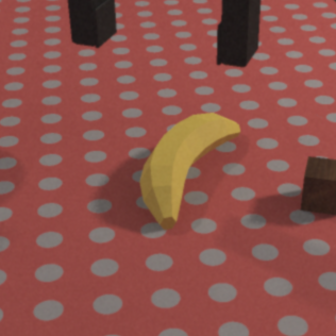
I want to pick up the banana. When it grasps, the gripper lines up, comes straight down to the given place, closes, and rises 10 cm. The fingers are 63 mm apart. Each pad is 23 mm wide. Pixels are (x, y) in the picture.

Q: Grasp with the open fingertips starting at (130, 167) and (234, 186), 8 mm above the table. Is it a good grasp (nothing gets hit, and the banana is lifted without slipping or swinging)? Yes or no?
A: Yes
